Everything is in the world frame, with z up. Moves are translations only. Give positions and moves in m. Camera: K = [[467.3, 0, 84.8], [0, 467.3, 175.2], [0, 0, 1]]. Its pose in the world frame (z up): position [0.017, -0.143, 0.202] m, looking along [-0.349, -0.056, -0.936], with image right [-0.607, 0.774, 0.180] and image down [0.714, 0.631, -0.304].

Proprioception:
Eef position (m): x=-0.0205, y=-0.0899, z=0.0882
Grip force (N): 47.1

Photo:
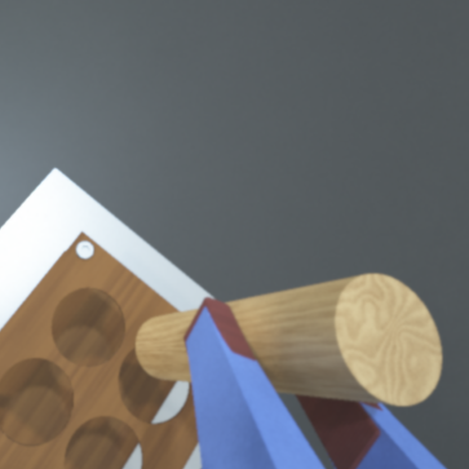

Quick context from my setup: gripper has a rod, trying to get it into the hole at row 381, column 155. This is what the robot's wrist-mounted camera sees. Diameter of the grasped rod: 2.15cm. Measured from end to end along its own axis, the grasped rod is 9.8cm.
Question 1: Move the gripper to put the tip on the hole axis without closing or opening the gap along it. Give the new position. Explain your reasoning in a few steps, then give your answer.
Now at x=-0.0205, y=-0.0899, z=0.0882
Move by x=0.0111, y=0.0047, z=0.0000
x: -0.0205 + 0.0111 = -0.0094
y: -0.0899 + 0.0047 = -0.0852
z: 0.0882 + 0.0000 = 0.0882
Answer: x=-0.0094, y=-0.0852, z=0.0882
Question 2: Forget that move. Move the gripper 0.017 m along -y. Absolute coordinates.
x=-0.0205, y=-0.1069, z=0.0882
